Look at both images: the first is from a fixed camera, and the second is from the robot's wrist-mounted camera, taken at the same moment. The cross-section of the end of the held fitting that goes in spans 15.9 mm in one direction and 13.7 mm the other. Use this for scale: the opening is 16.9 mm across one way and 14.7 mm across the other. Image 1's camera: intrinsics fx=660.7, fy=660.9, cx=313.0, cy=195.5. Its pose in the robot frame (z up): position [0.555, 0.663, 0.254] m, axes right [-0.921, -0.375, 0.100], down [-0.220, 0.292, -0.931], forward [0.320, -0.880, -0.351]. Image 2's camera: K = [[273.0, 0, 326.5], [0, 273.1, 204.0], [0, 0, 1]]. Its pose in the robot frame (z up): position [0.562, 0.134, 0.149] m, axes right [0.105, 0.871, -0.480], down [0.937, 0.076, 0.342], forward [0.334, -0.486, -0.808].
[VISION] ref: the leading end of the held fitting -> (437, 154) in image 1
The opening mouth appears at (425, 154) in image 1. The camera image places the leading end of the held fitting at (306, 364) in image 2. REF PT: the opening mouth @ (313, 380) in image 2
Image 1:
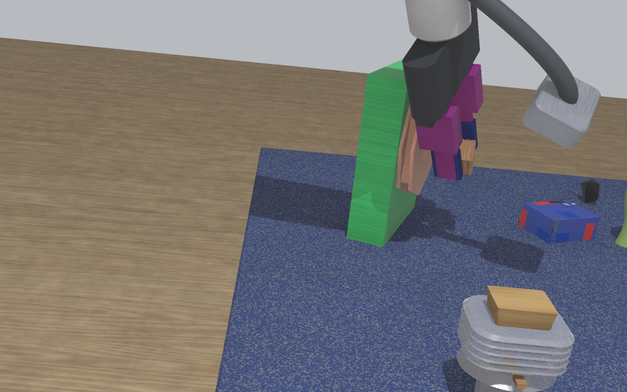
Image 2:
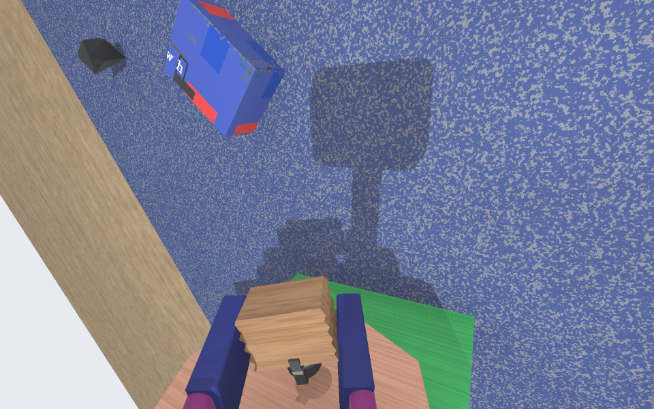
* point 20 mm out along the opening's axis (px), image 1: (446, 158)
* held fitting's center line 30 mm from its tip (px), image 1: (471, 157)
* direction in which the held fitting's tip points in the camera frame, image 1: [-0.96, -0.11, 0.27]
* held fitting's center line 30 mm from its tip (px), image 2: (284, 302)
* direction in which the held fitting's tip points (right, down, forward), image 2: [0.22, 0.90, 0.36]
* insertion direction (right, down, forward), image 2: [0.10, 0.94, 0.33]
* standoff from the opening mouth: 11 mm
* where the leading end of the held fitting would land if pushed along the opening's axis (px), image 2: (310, 384)
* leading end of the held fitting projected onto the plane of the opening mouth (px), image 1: (425, 151)

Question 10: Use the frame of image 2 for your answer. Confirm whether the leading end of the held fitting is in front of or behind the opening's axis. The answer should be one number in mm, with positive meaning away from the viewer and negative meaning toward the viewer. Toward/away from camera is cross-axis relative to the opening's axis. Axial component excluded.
-1

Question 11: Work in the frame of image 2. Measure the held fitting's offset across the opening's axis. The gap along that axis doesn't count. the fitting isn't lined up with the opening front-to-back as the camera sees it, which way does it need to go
back, away from the camera

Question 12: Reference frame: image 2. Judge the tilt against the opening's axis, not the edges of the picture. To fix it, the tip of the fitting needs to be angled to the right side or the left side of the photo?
It needs to be angled to the left side.

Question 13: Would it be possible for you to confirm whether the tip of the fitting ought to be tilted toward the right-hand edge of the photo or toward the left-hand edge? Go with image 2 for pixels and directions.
It ought to be tilted toward the left-hand edge.

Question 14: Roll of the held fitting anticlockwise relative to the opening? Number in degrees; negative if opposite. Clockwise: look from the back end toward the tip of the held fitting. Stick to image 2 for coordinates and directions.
26

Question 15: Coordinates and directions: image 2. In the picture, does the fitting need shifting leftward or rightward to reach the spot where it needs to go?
It needs shifting rightward.

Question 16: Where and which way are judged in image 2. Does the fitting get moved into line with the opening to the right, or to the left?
right

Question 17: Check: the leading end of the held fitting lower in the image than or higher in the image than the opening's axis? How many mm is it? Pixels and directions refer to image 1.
higher, 2 mm

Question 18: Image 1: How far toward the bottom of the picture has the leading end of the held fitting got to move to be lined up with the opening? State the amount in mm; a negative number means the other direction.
2

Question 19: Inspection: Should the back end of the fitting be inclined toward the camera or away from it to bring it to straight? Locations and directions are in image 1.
The back end should be inclined 4° toward the camera.

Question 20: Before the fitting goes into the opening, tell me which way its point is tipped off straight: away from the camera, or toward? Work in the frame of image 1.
Toward
